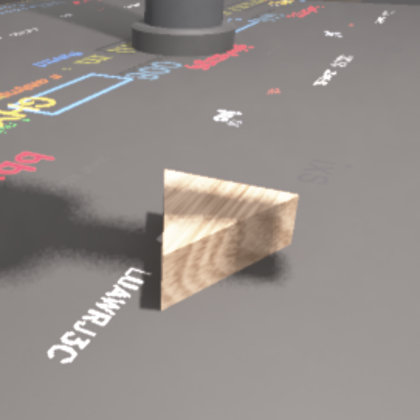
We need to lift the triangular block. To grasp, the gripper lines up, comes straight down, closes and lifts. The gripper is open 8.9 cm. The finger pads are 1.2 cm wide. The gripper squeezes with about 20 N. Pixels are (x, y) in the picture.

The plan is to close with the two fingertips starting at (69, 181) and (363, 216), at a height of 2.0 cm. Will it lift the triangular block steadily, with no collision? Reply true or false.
false
